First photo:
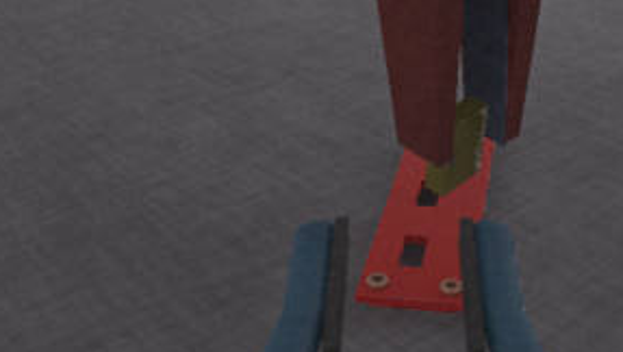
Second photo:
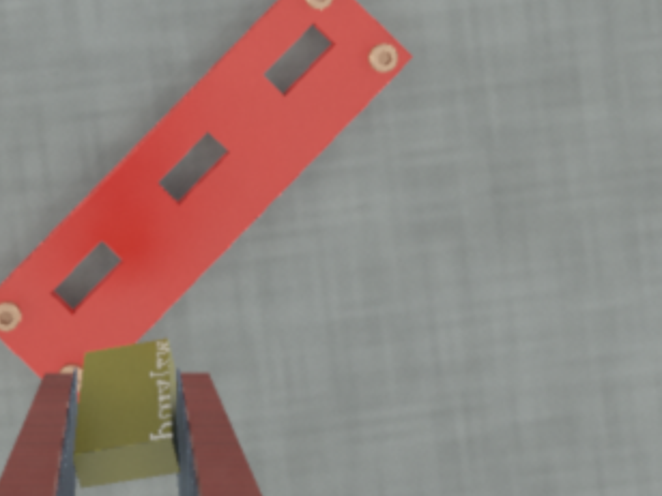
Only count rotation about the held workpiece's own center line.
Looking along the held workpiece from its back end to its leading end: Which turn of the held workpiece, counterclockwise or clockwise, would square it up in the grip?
Clockwise
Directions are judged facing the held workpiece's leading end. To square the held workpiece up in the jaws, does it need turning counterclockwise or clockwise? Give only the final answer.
Counterclockwise
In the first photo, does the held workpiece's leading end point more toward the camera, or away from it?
Away
